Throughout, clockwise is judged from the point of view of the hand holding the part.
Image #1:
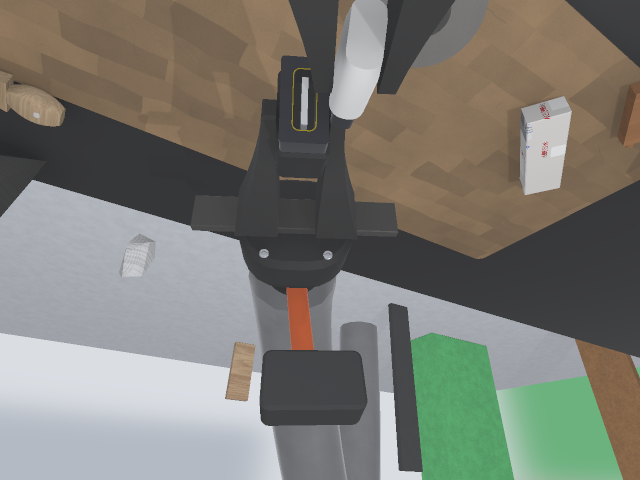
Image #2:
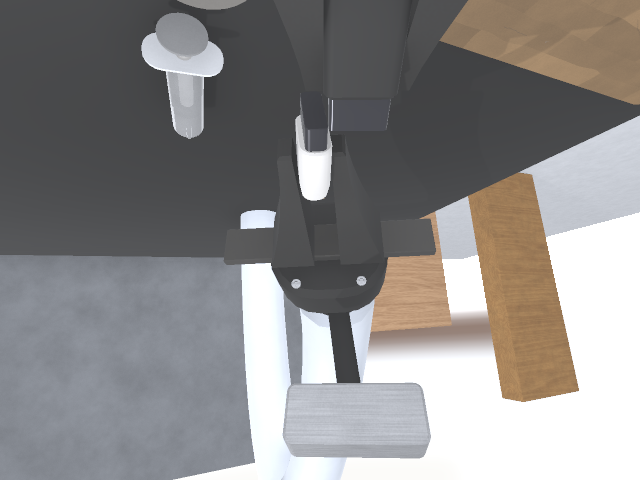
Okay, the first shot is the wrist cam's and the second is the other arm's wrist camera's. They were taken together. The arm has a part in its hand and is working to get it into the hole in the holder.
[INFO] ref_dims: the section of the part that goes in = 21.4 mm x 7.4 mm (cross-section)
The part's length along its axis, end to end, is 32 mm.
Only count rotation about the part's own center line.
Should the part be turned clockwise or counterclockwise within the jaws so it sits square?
Counterclockwise

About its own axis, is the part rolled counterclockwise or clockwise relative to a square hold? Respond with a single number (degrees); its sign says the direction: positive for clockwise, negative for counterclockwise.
+7
